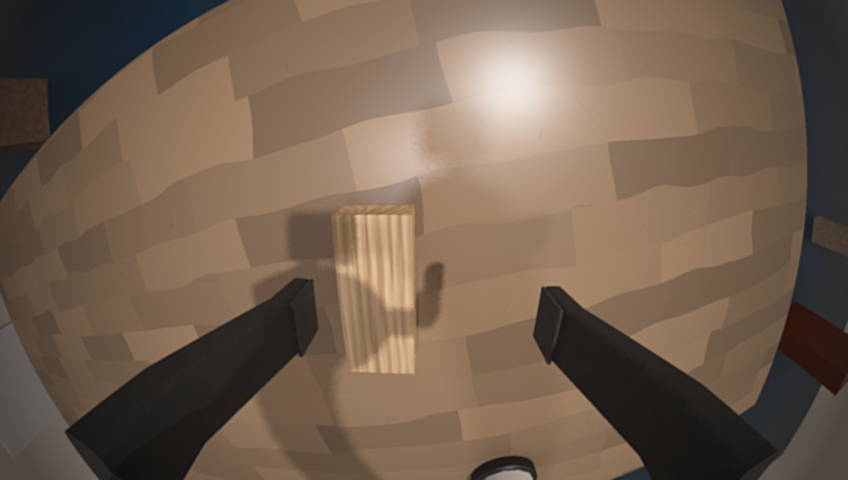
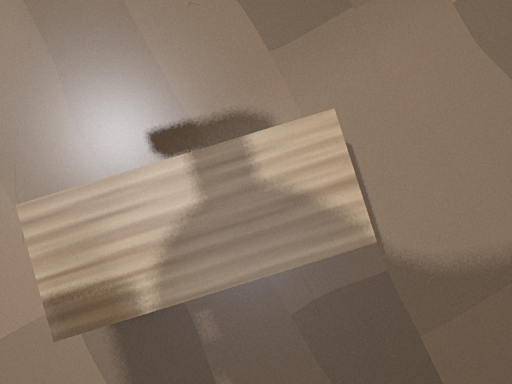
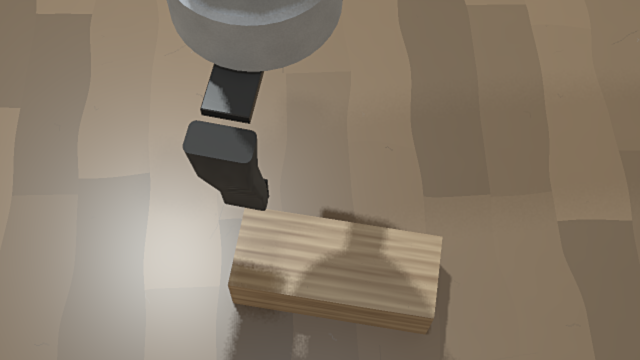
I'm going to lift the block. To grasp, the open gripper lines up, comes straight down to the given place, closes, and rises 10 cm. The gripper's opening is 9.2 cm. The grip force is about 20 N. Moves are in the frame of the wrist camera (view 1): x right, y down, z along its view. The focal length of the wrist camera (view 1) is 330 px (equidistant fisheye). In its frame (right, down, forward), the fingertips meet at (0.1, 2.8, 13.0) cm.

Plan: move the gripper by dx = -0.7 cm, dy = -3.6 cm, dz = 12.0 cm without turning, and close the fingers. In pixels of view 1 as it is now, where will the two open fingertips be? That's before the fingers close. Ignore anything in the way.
(356, 228) and (476, 232)

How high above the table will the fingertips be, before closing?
2.2 cm

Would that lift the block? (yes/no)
no

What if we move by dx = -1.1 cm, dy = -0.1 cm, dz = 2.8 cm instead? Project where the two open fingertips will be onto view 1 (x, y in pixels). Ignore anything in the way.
(313, 290) and (497, 297)

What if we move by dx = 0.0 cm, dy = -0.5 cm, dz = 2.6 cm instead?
(332, 285) and (519, 291)

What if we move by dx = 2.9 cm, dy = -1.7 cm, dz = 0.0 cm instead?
(384, 264) and (598, 269)

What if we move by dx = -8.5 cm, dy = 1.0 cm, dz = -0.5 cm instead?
(163, 314) and (329, 339)
